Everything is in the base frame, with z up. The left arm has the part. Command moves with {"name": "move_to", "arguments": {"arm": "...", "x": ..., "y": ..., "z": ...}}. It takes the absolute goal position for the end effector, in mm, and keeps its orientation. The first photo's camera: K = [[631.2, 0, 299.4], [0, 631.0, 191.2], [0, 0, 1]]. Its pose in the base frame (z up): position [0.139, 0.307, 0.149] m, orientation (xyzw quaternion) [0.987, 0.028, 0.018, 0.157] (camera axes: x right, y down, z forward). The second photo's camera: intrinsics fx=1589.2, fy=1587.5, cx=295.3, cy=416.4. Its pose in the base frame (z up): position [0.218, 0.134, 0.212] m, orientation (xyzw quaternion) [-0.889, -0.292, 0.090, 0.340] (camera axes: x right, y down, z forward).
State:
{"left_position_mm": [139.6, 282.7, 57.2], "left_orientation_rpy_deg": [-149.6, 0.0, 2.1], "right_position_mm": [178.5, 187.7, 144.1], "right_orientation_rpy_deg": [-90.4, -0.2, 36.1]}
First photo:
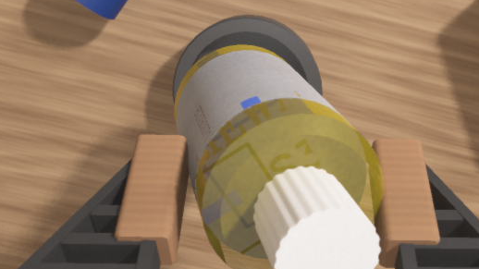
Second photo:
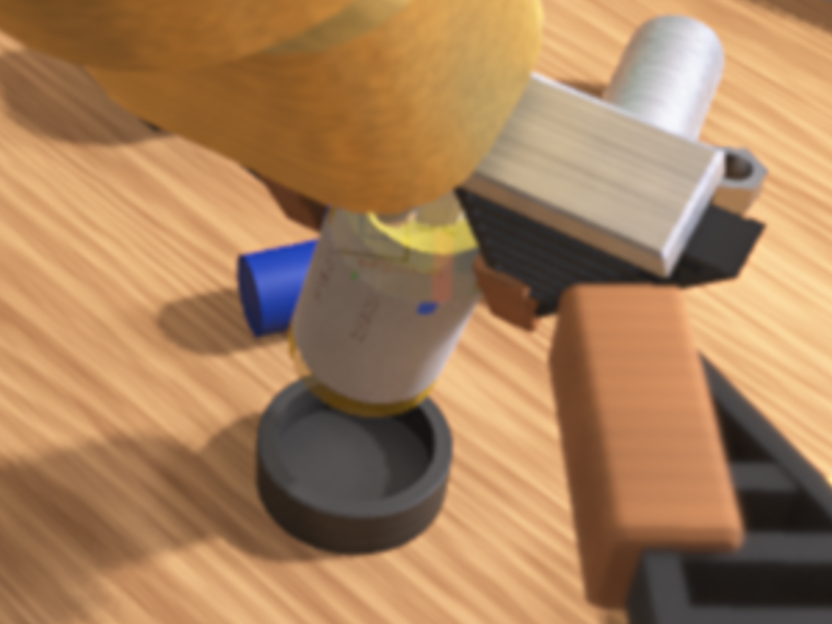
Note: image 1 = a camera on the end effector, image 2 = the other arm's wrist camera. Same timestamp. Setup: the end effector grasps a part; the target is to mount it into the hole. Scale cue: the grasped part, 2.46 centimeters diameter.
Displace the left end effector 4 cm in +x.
{"name": "move_to", "arguments": {"arm": "left", "x": 179.6, "y": 282.7, "z": 57.2}}

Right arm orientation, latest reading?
[-90.4, -0.2, 36.1]
